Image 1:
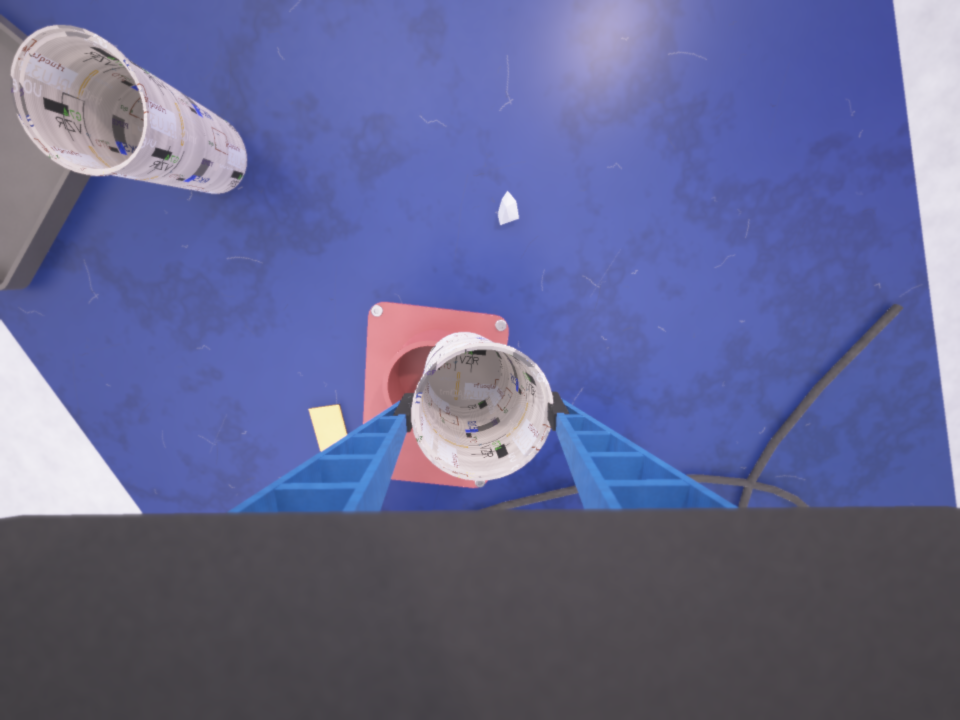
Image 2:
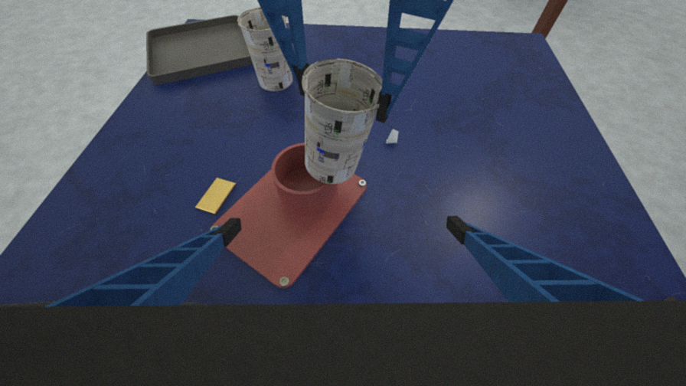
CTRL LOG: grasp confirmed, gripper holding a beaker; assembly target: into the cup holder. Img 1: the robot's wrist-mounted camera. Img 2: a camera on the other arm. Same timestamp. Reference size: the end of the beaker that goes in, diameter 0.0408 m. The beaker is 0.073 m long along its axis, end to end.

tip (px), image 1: (464, 370)
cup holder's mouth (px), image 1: (431, 388)
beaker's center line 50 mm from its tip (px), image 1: (475, 396)
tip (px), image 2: (330, 162)
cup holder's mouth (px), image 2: (304, 166)
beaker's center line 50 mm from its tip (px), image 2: (339, 114)
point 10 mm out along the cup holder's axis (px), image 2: (303, 158)
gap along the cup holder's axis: 3.2 mm
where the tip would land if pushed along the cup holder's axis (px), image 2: (331, 165)
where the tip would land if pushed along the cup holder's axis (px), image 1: (464, 368)
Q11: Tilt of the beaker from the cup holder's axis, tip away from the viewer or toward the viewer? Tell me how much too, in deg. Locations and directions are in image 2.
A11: away, 1.3°
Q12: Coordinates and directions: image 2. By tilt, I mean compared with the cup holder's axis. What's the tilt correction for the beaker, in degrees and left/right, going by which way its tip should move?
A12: 8.6° right
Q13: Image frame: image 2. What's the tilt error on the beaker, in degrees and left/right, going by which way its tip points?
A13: 8.6° left
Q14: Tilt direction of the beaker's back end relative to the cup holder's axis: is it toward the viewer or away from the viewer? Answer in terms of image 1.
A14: toward
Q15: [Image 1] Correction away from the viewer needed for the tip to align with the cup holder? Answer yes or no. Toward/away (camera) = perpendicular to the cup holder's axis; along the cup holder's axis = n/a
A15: yes
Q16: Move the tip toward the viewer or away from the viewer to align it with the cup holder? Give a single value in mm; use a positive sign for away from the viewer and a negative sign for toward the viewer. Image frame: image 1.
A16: 15.5
